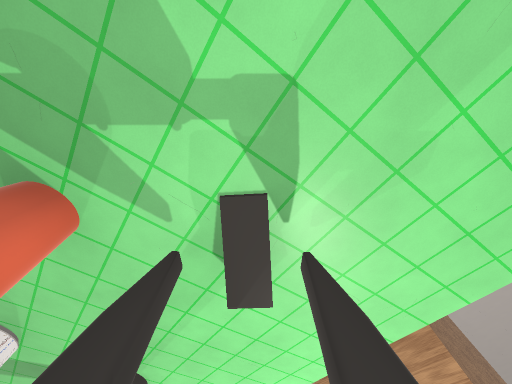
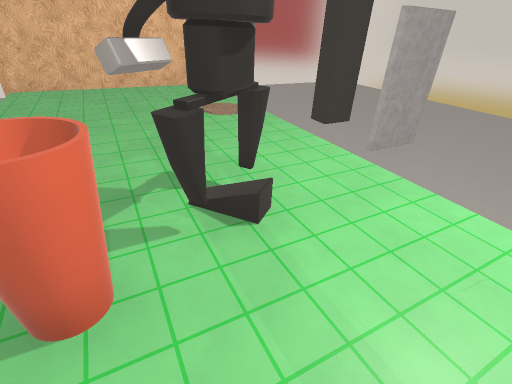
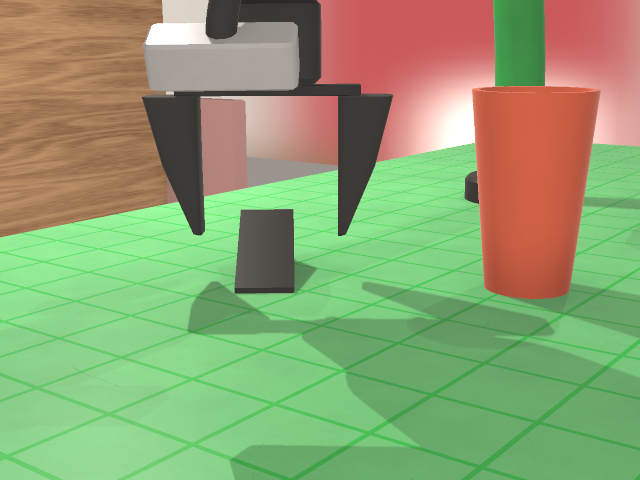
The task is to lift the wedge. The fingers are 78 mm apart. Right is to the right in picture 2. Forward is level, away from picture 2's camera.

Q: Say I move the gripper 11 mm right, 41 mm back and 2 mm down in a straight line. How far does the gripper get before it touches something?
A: About 25 mm
